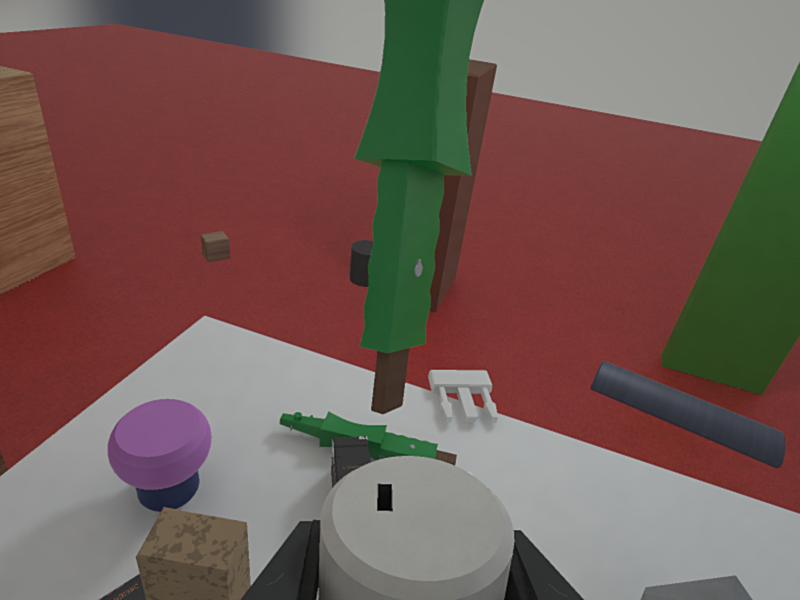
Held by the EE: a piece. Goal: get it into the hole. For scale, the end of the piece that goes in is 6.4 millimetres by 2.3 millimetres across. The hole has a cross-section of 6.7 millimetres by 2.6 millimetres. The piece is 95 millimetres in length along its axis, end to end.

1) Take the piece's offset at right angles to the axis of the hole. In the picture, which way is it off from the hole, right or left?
left
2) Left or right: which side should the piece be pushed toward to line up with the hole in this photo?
right
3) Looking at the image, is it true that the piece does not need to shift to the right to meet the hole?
No
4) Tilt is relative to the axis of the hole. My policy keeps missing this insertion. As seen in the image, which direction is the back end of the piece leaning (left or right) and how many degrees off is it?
Right, 2 degrees
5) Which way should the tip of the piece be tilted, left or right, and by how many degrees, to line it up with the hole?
Right, 2 degrees
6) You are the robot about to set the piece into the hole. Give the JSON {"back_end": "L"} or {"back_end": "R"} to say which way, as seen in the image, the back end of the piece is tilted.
{"back_end": "R"}
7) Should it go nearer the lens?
Yes
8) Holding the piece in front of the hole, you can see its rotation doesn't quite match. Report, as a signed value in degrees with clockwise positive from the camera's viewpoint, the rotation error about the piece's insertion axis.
+33 degrees
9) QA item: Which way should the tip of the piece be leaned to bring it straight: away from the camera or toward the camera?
The tip should be leaned 14° away from the camera.
